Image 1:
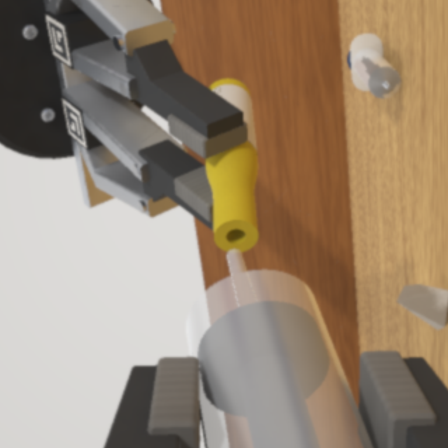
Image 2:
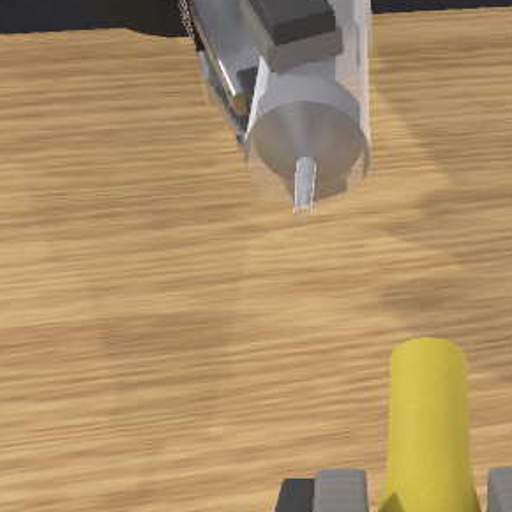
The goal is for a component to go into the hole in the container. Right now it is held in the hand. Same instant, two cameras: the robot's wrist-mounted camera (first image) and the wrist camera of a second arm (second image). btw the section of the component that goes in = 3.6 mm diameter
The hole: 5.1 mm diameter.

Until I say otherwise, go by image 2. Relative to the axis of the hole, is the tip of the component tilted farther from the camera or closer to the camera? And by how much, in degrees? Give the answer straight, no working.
Closer, 8.2°

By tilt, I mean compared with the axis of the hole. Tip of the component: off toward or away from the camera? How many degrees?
Toward, 8.2°

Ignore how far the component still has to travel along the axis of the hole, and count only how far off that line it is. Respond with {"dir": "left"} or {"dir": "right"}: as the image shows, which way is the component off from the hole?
{"dir": "left"}

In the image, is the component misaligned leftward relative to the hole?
Yes

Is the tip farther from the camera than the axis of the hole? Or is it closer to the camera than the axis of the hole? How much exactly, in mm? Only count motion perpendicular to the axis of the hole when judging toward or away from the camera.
Closer, 0.1 mm
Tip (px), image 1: x=234, y=254
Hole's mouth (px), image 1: x=236, y=236
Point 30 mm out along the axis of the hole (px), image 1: x=241, y=329
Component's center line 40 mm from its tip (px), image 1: x=279, y=422
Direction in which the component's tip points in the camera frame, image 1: [-0.19, -0.53, 0.82]
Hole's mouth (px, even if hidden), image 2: x=428, y=360
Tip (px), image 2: x=302, y=214
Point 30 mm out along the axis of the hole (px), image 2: x=427, y=217
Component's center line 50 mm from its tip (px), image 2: x=313, y=76
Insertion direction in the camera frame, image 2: [-0.06, 0.73, -0.68]
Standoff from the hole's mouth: 28.7 mm
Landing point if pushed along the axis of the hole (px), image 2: x=284, y=350
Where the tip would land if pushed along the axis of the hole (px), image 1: x=229, y=169

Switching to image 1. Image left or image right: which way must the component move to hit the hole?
Image right

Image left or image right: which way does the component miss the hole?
Image left

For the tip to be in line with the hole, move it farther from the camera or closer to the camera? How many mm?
Farther, 21.5 mm

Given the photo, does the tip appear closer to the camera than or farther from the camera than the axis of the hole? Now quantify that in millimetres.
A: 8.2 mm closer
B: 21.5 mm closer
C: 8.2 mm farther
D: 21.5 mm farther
B
